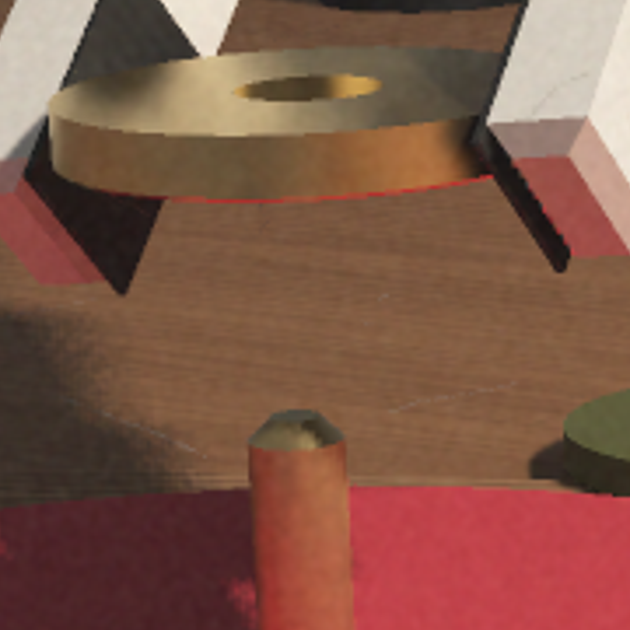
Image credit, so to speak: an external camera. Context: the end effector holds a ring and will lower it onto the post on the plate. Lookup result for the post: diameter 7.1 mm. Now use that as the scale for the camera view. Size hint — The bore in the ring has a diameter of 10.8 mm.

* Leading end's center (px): (312, 151)
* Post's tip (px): (295, 415)
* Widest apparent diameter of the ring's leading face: 516 px
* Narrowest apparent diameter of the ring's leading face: 93 px
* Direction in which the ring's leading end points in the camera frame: [0.04, 0.96, 0.27]
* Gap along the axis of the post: 18.6 mm
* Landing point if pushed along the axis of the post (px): (325, 401)
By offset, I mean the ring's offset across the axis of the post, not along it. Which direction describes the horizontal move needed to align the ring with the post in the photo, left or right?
Left
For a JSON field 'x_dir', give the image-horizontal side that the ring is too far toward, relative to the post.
right
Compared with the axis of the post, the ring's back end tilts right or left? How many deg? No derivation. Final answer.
Left, 0.4 degrees
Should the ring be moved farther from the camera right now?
No
